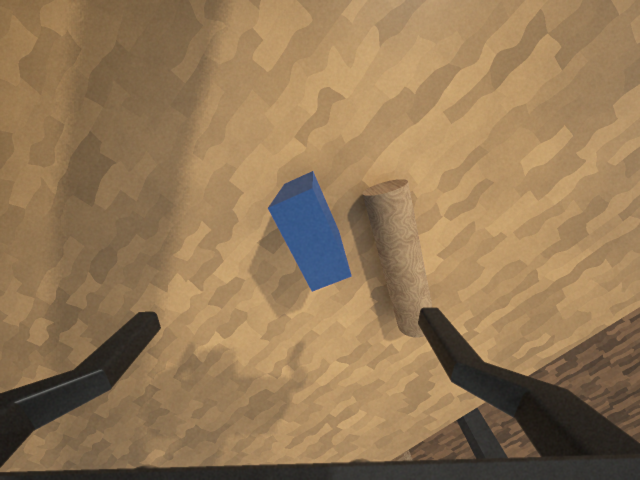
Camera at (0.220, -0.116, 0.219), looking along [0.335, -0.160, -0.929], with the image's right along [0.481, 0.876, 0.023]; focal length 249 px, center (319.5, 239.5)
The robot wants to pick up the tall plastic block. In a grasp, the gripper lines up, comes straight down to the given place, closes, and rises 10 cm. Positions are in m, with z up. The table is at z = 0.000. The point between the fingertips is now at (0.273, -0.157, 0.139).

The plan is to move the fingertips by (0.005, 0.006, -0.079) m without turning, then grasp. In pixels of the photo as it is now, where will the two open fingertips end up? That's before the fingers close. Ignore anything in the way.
(237, 245) and (385, 244)

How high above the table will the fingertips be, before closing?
0.060 m

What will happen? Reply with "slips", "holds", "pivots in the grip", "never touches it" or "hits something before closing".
holds

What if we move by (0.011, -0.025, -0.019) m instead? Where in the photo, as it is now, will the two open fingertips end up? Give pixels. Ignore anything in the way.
(157, 331) and (364, 328)

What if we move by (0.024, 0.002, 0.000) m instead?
(201, 358) and (442, 353)

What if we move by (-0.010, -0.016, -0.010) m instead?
(128, 302) and (367, 299)

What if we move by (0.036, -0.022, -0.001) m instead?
(178, 392) and (401, 387)

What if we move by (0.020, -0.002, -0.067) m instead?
(234, 276) and (387, 274)

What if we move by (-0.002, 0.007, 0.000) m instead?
(169, 310) and (433, 306)

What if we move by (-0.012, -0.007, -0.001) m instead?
(124, 304) and (390, 300)

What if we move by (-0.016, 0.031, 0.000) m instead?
(195, 255) and (483, 252)
